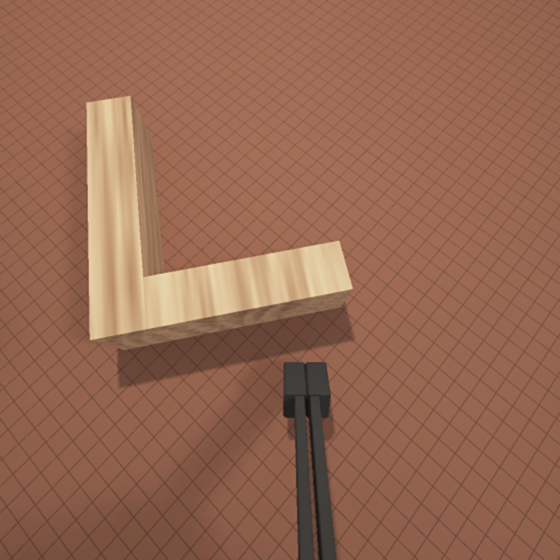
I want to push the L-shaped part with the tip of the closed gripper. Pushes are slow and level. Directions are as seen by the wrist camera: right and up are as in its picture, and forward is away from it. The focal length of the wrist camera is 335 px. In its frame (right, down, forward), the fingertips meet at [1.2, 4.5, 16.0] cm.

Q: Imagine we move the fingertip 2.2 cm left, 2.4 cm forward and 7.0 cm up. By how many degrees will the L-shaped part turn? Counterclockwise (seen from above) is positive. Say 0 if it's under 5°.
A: 26
